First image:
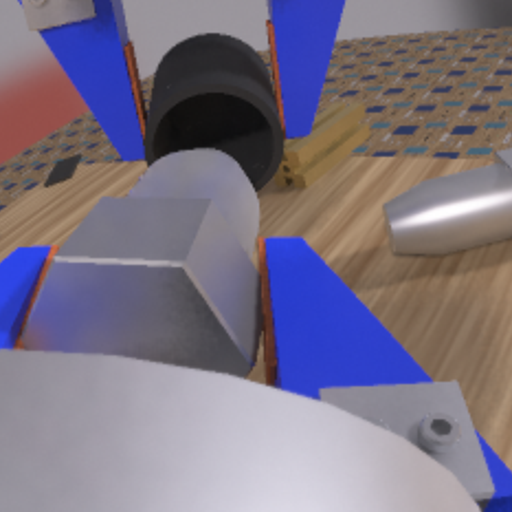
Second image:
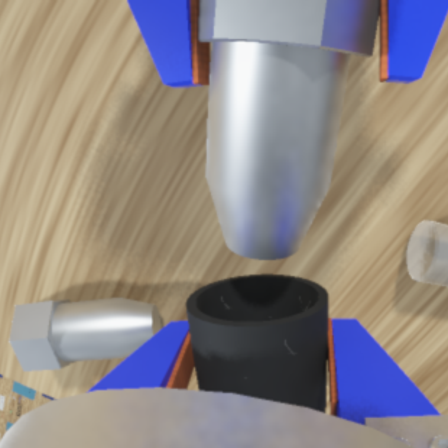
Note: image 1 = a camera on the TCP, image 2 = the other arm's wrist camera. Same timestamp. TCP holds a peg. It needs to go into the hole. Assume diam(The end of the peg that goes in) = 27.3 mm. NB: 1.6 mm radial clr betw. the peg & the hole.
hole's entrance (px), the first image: (213, 147)
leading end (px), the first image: (208, 184)
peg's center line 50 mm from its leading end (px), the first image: (157, 295)
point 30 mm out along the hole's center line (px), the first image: (216, 219)
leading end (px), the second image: (262, 241)
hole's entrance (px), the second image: (257, 296)
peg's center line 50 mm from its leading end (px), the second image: (284, 25)
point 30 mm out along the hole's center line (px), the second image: (250, 172)
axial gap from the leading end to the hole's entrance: 13.1 mm
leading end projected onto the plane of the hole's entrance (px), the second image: (265, 292)
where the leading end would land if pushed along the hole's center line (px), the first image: (208, 156)

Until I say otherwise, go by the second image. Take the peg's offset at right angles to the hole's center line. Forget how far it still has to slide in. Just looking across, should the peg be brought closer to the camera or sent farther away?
closer

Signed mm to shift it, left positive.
2.1 mm

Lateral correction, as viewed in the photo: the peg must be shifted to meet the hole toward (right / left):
Left

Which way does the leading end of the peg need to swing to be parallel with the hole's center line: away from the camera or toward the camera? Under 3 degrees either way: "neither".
toward

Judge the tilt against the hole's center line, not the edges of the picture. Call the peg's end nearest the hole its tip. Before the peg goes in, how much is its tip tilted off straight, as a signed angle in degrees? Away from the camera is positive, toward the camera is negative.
+14°

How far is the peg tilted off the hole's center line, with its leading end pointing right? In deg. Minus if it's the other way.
-6

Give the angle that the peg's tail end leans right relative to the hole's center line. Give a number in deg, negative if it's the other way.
6

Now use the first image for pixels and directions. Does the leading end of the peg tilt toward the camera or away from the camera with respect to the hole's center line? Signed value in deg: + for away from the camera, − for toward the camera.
12
